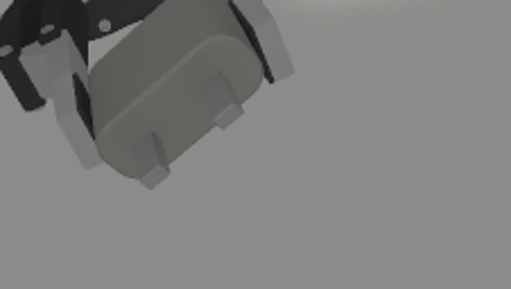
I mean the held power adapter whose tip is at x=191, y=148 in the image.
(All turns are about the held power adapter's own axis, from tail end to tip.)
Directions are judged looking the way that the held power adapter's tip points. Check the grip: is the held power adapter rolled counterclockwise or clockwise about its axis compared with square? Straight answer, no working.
clockwise

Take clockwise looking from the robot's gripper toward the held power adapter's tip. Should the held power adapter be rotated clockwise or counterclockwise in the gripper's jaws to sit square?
counterclockwise

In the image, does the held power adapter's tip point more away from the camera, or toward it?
toward

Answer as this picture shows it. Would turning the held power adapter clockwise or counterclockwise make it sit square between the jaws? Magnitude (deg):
clockwise, 20°

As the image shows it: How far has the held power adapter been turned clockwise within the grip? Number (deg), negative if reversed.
-20
